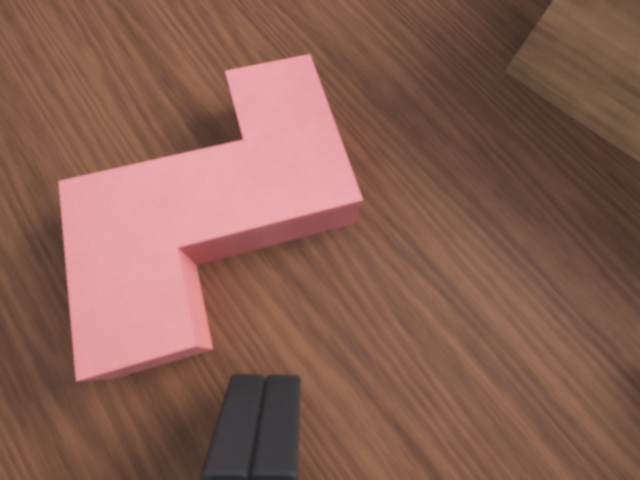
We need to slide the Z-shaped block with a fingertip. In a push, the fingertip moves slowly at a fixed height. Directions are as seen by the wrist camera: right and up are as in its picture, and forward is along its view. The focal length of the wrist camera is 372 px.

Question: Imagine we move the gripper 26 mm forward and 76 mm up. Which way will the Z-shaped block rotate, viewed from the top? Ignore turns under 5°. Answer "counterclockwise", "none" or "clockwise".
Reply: counterclockwise
